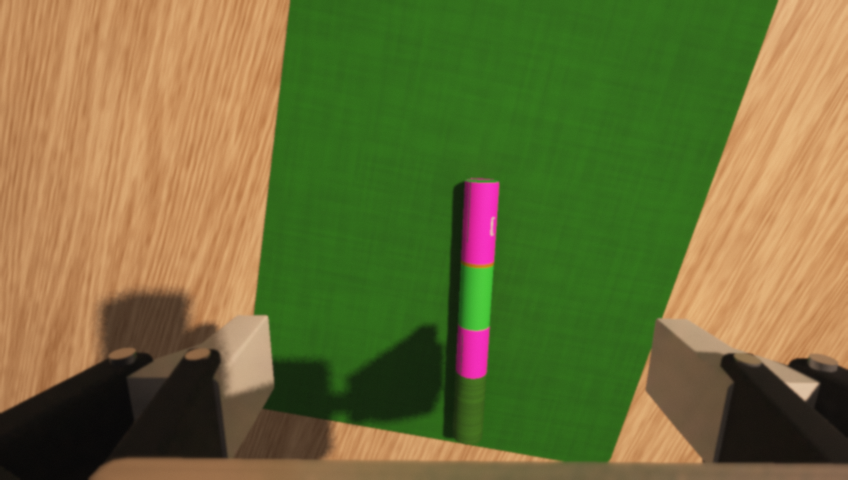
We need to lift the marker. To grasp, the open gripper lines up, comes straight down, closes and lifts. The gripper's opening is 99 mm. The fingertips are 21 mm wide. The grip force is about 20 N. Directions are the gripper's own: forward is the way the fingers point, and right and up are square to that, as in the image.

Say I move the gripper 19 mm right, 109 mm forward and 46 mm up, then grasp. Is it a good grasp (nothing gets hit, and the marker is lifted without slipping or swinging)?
No

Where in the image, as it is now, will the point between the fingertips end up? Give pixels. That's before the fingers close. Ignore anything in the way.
[486, 148]

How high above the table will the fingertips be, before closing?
7 mm

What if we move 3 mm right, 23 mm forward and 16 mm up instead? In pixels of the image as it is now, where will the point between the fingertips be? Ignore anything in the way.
[464, 267]
